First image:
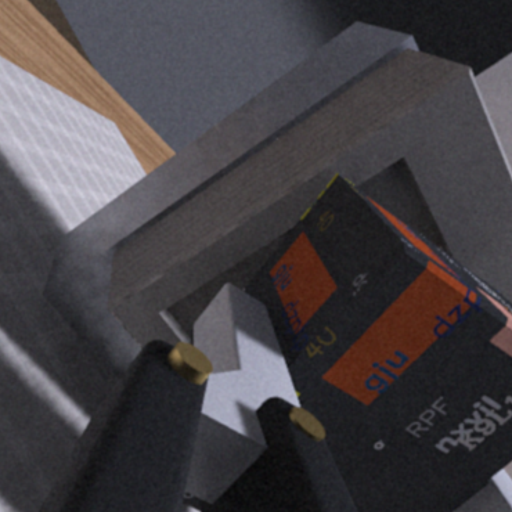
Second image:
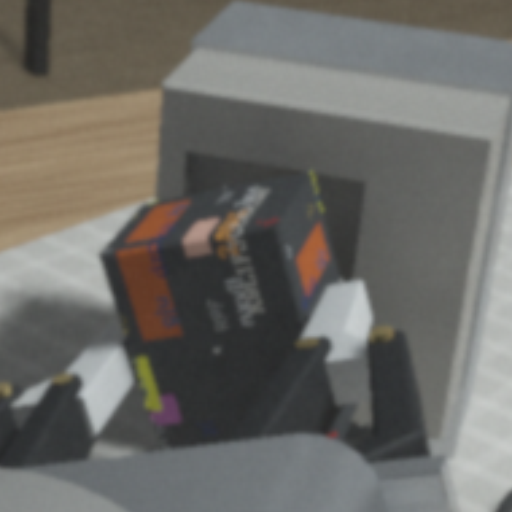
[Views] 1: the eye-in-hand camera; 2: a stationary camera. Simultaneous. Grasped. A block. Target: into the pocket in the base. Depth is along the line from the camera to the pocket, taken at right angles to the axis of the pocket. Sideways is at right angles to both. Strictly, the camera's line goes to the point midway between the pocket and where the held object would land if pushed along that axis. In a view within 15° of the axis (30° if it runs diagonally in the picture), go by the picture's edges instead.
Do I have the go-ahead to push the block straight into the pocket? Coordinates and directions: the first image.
No. Twist the block 21° clockwise, as seen from its rear end. Move the block 2 mm right. Then guide it straight in.
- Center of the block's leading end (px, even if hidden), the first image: (323, 339)
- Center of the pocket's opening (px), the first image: (323, 318)
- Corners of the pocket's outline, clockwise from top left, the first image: (159, 313), (404, 156), (486, 324), (262, 441)
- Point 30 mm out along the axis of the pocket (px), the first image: (366, 403)
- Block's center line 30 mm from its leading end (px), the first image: (368, 433)
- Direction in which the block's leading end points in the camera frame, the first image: [-0.01, -0.54, 0.84]
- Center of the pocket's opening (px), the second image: (263, 273)
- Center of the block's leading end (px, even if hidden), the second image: (256, 291)
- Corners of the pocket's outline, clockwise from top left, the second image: (186, 151), (366, 181), (337, 390), (170, 356)
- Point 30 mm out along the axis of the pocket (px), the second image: (231, 325)
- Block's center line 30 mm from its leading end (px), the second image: (223, 345)
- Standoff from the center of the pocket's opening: 7 mm
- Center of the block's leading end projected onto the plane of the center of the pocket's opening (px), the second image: (263, 280)
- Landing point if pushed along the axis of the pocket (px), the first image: (315, 323)
